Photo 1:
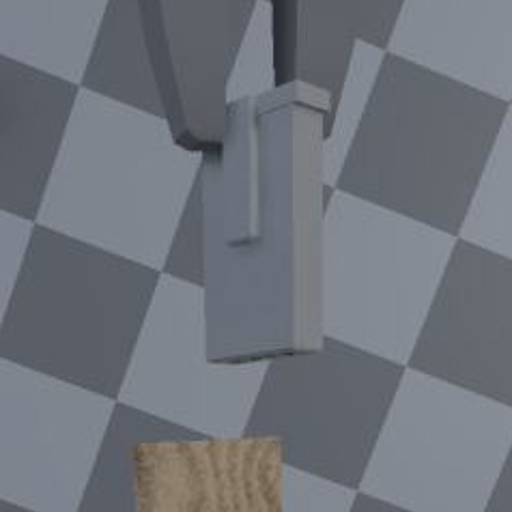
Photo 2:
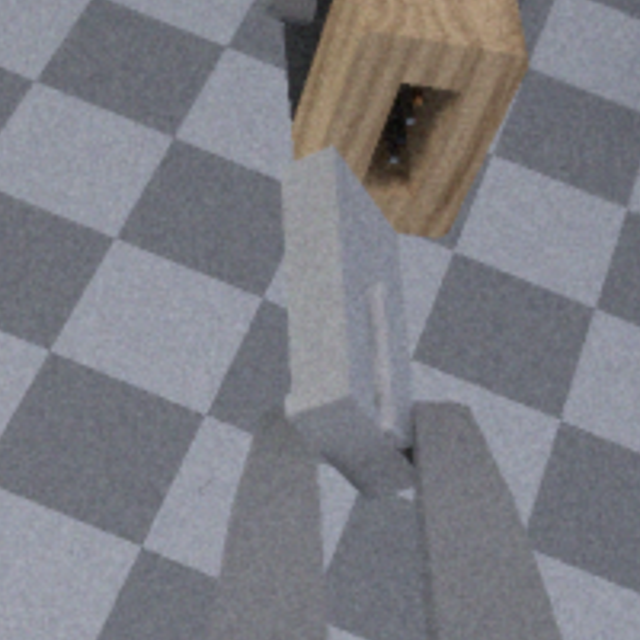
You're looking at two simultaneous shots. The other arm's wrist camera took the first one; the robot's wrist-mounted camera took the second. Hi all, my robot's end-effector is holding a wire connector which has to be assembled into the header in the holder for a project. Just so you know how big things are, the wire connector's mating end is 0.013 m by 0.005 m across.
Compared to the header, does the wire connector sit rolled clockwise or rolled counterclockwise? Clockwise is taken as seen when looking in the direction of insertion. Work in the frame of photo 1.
counterclockwise

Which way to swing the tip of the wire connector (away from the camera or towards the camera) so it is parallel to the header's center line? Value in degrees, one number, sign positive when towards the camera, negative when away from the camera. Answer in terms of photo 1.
-1

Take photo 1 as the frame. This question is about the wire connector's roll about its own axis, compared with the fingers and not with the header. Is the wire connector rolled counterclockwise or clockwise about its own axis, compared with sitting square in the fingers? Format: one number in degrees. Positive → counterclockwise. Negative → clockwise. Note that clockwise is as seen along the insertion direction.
28

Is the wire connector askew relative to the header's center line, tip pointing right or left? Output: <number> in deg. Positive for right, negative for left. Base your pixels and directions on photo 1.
-1
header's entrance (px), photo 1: [200, 442]
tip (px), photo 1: [262, 357]
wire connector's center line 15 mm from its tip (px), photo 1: [261, 218]
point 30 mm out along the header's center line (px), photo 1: [191, 164]
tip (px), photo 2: [340, 199]
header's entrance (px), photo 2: [407, 143]
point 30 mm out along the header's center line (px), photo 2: [443, 404]
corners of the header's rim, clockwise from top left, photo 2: [401, 82], [460, 91], [413, 198], [358, 191]
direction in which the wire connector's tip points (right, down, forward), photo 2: [-0.03, -0.87, 0.50]
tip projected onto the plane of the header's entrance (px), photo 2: [333, 126]
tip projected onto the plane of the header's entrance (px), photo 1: [264, 438]

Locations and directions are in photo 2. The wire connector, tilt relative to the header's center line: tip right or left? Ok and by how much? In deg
1° right
